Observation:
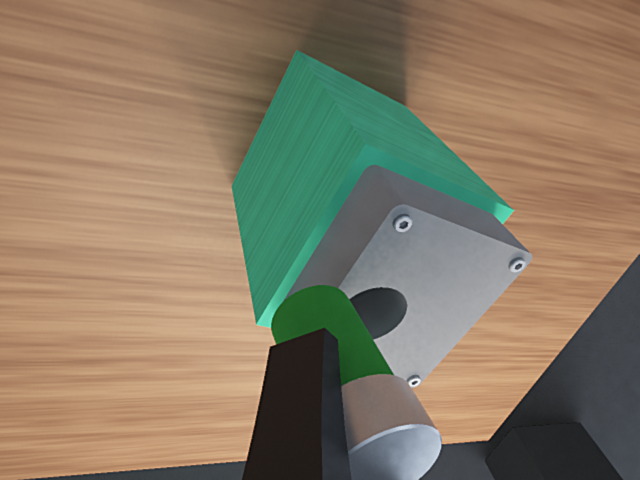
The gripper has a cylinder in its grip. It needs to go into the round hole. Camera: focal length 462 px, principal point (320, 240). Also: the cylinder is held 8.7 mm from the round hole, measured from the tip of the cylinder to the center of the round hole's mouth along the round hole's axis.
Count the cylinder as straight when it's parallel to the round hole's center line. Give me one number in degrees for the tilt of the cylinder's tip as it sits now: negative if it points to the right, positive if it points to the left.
+6.2°
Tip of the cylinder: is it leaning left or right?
Left.
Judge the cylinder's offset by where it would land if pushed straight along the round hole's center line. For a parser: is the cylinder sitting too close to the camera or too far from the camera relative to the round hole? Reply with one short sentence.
It is too close to the camera.
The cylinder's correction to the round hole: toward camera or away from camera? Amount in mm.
Away from camera, 19 mm.
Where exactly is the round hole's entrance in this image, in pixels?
(371, 315)
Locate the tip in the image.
(311, 318)
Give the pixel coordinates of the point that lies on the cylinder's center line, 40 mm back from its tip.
(366, 433)
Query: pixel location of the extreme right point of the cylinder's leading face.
(349, 300)
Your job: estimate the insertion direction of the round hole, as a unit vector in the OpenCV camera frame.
[-0.24, -0.59, 0.77]
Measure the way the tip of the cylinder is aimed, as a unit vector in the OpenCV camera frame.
[-0.33, -0.54, 0.77]
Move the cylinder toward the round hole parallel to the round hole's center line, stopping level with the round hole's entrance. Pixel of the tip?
(305, 298)
